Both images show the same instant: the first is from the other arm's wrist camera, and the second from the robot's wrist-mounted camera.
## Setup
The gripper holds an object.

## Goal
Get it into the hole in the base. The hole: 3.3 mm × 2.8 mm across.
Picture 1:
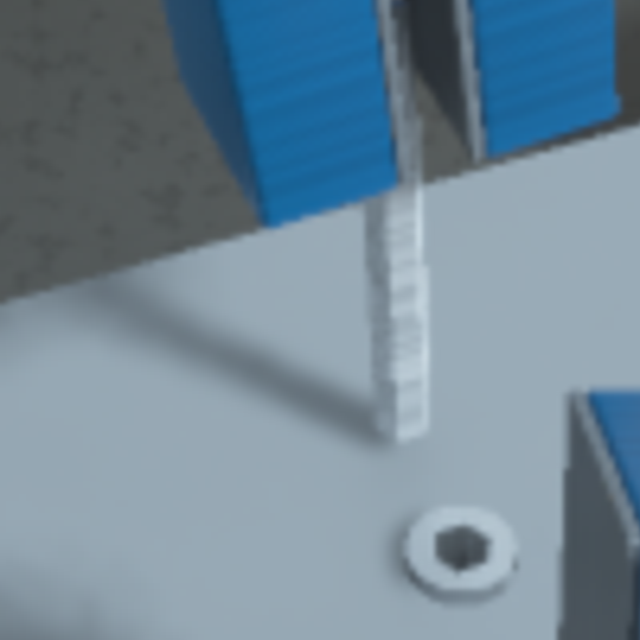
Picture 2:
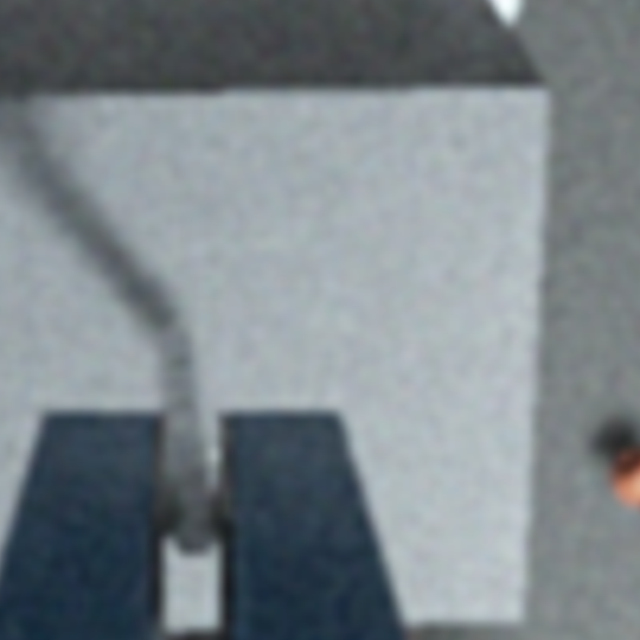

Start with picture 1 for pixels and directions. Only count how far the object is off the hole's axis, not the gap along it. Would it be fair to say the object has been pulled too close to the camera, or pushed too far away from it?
pushed

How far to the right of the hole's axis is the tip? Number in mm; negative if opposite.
-3.1

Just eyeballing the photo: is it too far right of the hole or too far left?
It's too far left.

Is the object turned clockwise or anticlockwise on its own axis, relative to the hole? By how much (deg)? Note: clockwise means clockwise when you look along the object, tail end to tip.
Can't tell exactly from this view: somewhere between 23° clockwise and 10° anticlockwise. I'd look again from closer, or from another side.

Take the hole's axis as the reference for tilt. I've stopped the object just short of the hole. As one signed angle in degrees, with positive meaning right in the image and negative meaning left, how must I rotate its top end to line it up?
2°

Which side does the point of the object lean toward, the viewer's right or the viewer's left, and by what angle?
The viewer's right, 2°
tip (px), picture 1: (403, 422)
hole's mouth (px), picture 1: (461, 547)
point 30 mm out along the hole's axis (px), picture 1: (472, 136)
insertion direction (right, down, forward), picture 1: [0.06, 0.65, 0.76]
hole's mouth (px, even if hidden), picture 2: (174, 464)
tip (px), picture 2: (177, 345)
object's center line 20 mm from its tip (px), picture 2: (188, 461)
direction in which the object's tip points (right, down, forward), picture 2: [-0.04, -0.38, 0.92]
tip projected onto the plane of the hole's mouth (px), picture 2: (177, 344)
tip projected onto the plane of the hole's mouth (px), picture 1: (403, 425)
